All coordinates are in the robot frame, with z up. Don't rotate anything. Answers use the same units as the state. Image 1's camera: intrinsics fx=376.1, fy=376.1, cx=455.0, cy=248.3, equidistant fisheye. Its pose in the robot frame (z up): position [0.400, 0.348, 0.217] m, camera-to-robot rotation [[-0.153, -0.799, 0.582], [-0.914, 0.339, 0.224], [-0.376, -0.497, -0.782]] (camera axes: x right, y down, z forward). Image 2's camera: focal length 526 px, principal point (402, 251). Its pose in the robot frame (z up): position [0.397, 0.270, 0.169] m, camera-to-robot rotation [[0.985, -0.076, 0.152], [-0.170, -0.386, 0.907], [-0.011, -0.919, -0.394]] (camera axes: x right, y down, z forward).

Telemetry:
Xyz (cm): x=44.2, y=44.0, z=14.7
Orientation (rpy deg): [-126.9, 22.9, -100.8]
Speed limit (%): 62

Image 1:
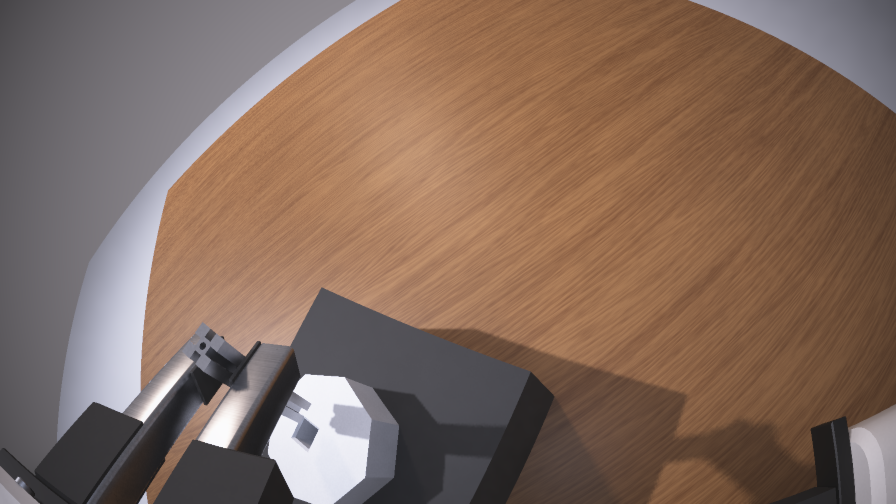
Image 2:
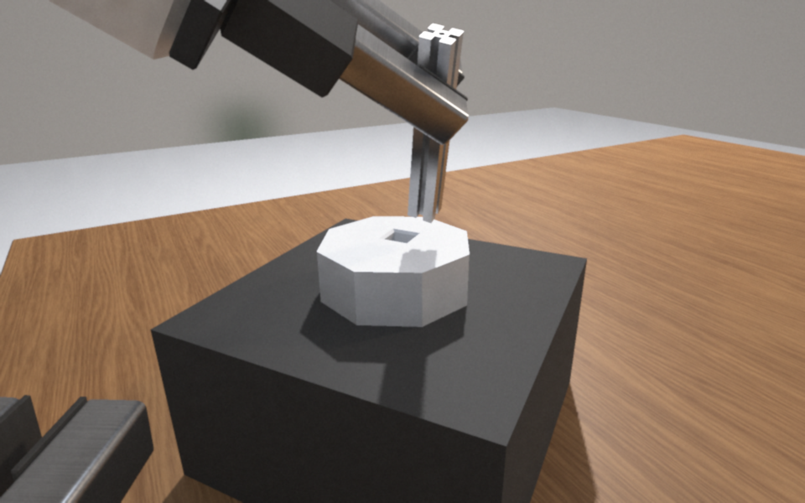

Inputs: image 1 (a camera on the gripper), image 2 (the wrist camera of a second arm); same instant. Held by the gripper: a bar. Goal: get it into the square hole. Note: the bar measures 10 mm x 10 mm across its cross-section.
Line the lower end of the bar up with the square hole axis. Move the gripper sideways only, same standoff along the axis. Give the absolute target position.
x=43.3, y=44.6, z=14.7
